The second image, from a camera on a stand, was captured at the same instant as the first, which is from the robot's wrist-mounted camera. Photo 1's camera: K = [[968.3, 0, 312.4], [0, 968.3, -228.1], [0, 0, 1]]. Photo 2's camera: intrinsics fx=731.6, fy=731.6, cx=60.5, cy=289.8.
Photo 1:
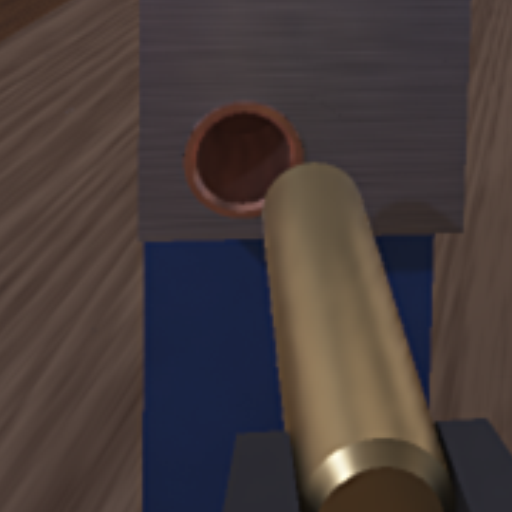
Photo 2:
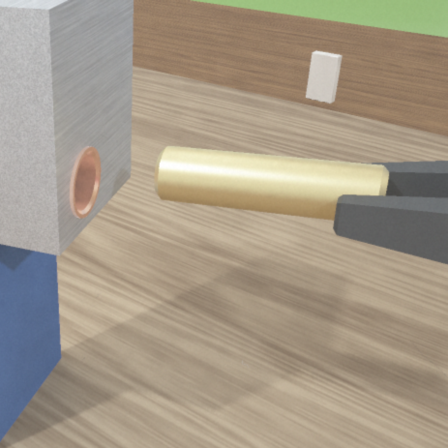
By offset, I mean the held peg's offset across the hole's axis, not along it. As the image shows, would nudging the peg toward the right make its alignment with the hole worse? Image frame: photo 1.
Yes

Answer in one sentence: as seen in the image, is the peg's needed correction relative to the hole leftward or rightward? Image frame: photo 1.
Its needed correction is leftward.

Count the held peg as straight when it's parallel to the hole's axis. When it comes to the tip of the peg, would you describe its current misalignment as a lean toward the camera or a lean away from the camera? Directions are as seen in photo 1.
Away

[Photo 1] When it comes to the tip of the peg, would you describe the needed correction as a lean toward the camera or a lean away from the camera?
Toward

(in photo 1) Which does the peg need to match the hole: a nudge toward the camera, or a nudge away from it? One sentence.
It needs a nudge away from the camera.

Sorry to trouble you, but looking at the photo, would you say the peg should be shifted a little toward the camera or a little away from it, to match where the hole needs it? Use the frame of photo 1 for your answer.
away

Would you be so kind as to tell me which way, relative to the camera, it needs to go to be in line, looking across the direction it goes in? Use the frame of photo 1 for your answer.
Away from the camera

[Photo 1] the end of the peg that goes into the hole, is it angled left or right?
left

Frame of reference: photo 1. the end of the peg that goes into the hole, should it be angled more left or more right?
right

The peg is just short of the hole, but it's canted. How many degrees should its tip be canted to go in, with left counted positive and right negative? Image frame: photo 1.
-2°
